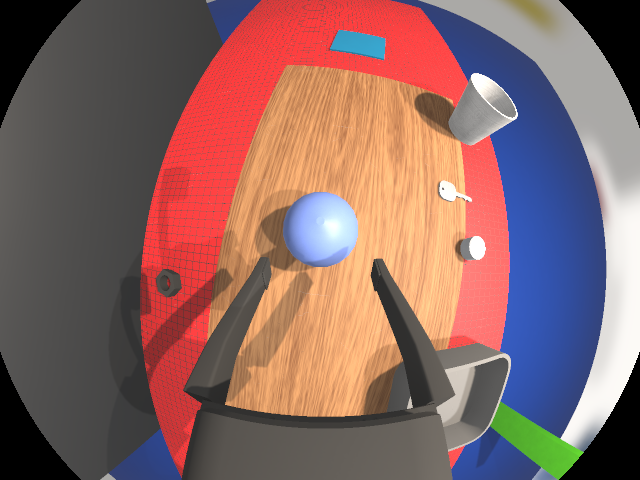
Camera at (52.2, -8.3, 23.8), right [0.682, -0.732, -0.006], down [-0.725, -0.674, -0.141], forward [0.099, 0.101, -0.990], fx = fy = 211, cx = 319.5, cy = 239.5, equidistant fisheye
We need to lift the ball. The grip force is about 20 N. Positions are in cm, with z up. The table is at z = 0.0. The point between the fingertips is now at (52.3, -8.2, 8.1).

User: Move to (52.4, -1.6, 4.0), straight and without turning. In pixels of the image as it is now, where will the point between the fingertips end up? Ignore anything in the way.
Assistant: (272, 221)

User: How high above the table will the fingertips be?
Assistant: 4.0 cm

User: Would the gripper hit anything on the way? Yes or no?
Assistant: Yes

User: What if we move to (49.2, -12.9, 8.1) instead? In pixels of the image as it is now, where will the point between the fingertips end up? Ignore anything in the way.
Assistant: (338, 338)

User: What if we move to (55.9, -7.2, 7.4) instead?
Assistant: (342, 225)

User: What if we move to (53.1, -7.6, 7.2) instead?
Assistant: (322, 254)

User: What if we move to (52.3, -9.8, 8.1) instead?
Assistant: (337, 281)
